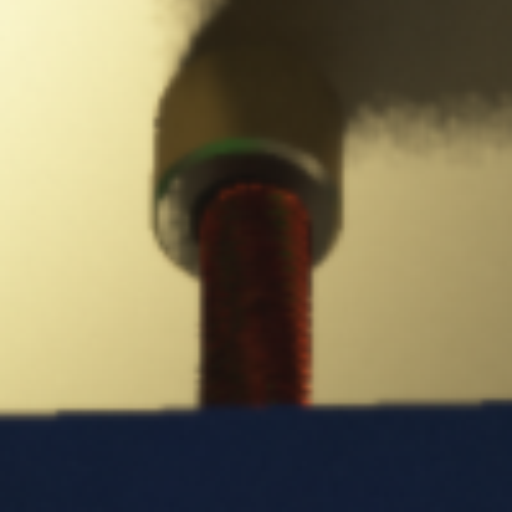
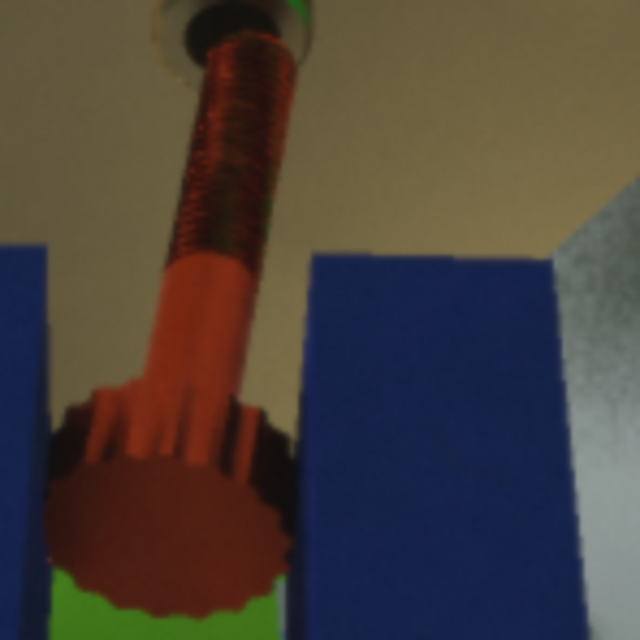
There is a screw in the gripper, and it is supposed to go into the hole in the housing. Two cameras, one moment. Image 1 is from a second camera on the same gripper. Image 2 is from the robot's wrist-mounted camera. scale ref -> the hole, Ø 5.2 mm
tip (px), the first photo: x=256, y=221
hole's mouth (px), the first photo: x=246, y=221
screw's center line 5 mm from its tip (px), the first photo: x=255, y=306
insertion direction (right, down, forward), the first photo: [0.04, -0.78, 0.63]
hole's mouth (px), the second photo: x=232, y=39
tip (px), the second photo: x=252, y=64
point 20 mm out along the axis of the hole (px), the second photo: x=228, y=305
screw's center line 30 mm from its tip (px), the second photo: x=172, y=486
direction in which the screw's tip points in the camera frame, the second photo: [0.16, -0.77, 0.62]
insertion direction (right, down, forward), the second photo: [0.04, -0.78, 0.63]
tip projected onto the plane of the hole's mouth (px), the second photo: x=252, y=47
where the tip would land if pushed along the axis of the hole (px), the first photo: x=256, y=201
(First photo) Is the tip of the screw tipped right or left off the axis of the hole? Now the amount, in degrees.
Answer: left, 1°
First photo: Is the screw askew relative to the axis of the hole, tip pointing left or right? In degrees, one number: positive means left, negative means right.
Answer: 1
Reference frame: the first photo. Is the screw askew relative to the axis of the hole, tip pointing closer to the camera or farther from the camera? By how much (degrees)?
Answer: closer, 7°
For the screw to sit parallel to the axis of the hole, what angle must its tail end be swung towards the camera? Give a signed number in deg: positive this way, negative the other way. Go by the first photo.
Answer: 7
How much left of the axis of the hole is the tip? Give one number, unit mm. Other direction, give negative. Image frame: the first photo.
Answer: -0.4
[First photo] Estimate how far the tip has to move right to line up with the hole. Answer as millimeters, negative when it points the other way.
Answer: -0.4
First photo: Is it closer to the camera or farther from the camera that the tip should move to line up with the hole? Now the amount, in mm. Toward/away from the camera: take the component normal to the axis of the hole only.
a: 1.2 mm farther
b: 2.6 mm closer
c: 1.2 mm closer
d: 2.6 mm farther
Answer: a
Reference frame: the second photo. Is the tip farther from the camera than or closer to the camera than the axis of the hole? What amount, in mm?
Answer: farther, 0.6 mm
